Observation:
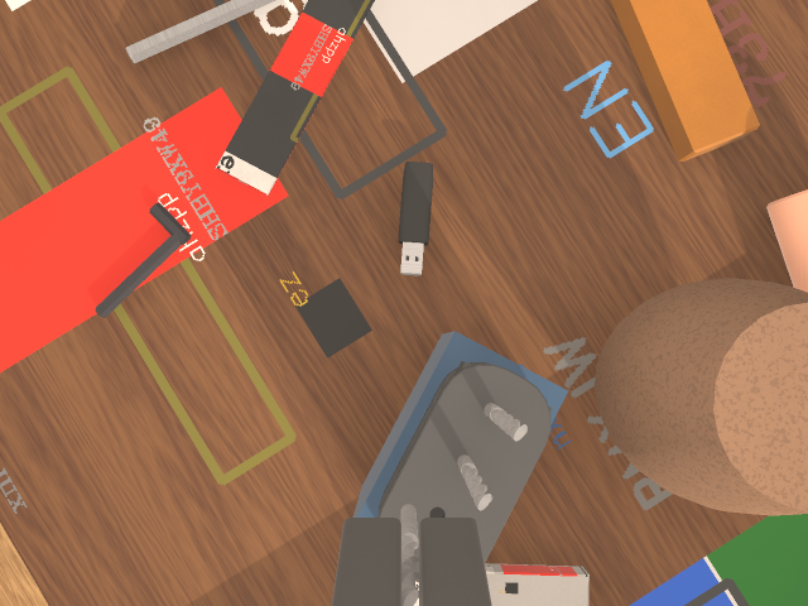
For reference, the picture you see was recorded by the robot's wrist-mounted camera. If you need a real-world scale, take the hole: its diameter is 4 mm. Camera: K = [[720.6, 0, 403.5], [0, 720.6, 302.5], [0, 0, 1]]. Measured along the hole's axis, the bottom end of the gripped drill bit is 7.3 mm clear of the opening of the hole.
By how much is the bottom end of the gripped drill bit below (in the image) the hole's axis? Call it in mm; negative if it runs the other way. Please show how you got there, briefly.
Leading end at x=408, y=511, hole at x=437, y=515
Gap along the axis ≈ 7.3 mm
Pushed straight in, it lands at x=408, y=504
Its miss has a component of 10.1 px toward the top of the picture
Scale that way ≈ 3.92 px/mm
Offset = 10.1 / 3.92 = 2.6 mm
Answer: -2.6
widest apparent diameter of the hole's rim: 16 px
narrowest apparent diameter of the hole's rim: 15 px
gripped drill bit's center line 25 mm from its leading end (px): x=409, y=538
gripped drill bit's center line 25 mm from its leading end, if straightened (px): x=409, y=538
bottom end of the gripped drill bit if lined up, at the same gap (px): x=438, y=522
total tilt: 0°
